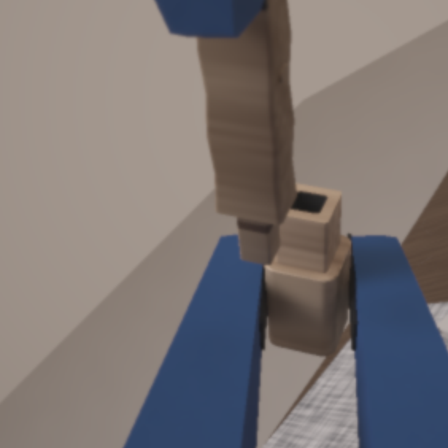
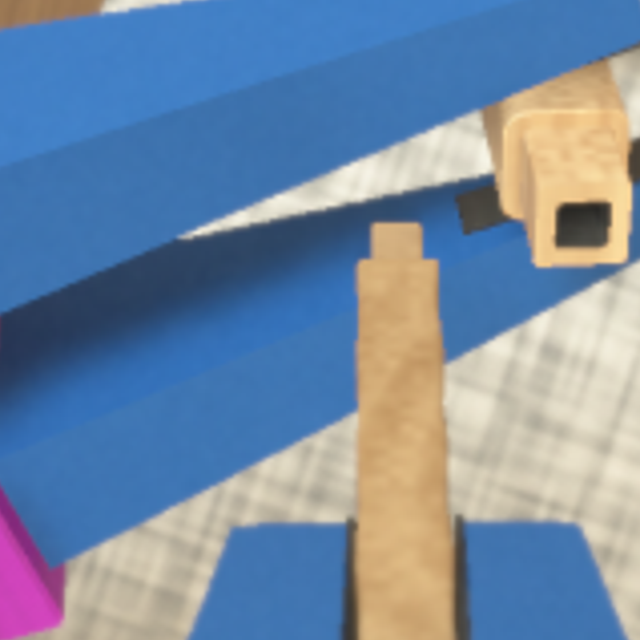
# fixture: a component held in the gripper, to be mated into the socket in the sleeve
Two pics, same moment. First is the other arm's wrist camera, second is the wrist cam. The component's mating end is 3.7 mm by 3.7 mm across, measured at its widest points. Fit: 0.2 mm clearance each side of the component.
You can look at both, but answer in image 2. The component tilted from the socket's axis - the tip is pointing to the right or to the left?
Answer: Right

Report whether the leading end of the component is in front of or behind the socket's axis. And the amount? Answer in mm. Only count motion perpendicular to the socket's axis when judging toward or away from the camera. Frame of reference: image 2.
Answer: In front, 4 mm

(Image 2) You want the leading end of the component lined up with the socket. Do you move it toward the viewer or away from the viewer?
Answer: Away

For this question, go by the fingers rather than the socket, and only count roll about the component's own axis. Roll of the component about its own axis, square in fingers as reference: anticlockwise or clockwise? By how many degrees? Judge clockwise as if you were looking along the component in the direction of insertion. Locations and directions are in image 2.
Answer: Clockwise, 0.2 degrees

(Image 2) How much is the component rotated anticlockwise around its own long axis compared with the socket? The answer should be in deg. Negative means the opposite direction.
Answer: 0.5

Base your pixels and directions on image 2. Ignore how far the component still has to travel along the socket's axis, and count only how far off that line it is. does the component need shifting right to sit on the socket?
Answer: yes
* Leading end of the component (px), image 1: (260, 252)
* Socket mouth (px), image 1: (308, 202)
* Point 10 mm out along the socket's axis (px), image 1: (308, 137)
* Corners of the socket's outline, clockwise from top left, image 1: (298, 190), (328, 196), (319, 214), (288, 208)
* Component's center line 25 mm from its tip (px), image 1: (245, 59)
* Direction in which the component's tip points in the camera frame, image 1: [0.02, 0.85, 0.52]
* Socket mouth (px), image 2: (583, 225)
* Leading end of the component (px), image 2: (396, 242)
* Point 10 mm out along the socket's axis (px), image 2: (605, 302)
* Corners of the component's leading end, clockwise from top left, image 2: (371, 222), (421, 221), (421, 262), (372, 263)
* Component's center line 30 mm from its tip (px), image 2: (403, 520)
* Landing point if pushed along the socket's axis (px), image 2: (393, 222)
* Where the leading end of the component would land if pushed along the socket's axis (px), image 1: (261, 270)

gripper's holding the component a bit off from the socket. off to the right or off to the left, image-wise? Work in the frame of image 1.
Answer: to the left

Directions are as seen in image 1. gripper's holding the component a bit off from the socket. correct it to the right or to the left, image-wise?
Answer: to the right
